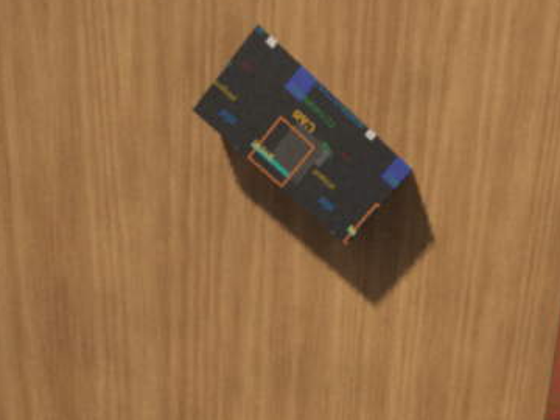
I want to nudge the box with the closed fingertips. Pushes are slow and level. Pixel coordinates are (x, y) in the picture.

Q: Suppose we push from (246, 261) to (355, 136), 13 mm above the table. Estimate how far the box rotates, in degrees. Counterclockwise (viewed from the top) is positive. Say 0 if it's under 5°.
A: 52
